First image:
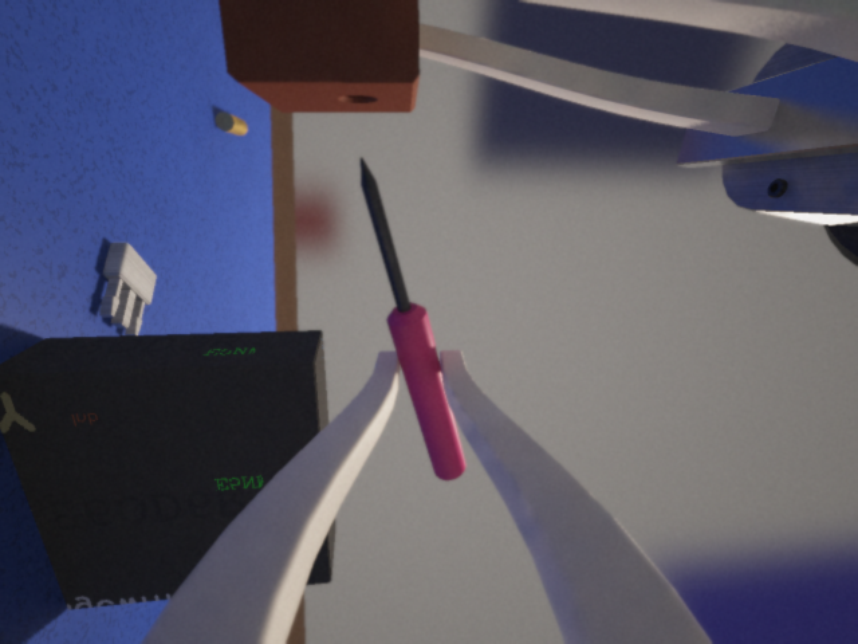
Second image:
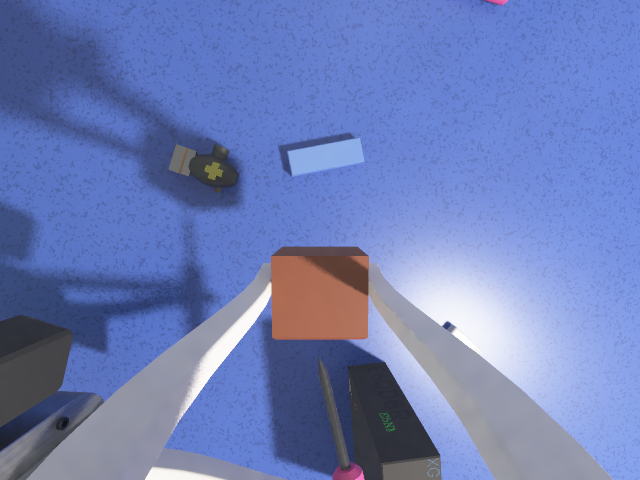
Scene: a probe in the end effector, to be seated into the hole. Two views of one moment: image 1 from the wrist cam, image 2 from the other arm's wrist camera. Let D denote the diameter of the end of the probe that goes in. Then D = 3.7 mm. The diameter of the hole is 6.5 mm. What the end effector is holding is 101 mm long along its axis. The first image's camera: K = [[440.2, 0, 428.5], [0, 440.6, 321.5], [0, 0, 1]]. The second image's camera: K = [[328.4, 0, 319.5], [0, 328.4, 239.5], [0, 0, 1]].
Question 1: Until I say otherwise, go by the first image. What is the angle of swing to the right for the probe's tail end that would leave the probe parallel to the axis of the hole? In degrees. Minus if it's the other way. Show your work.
Tip at [361, 157]
50 mm back along its center line: [415, 346]
If it were straight, that would be at [371, 374]
The difference has a component of 46.9 px to the right
At about 3.88 px/mm, that's 46.9 / 3.88 = 12.1 mm
Its tail end leans asin(12.1 / 50) = 14° that way, so its tip points to the left
So: -14
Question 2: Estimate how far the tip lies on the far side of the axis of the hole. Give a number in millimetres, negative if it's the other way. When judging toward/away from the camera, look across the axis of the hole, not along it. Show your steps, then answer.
The first image: tip at [361, 157], hole at [358, 99]
The second image: tip at [319, 357], hole at [318, 328]
Let g be the gap along the axis, d the offset away from the first image's camera, and s the offset to the right in the first image
s ≈ 0.1 mm
In the first image it looks 11.1 mm out along the axis: 0.98 g + 0.18 d = 11.1
In the second image it looks 0.4 mm across the axis (right is positive): 1.0 d + 0.08 s = 0.4
Solving: g = 11.3 mm, d = 0.4 mm
So: 0.4
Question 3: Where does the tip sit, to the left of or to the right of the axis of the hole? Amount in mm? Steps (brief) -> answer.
Tip at [361, 157], hole at [358, 99]
Gap along the axis ≈ 11.2 mm
Pushed straight in, it lands at [358, 99]
Its miss has a component of 0.4 px to the right
Scale that way ≈ 4.91 px/mm
Offset = 0.4 / 4.91 = 0.1 mm
So: 0.1 mm right
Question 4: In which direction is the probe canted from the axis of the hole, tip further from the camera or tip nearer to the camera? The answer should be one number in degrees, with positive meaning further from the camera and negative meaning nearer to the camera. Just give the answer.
-13
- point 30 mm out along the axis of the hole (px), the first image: [365, 246]
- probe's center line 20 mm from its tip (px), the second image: [332, 414]
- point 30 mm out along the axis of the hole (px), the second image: [318, 406]
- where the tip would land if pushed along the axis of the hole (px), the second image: [319, 328]
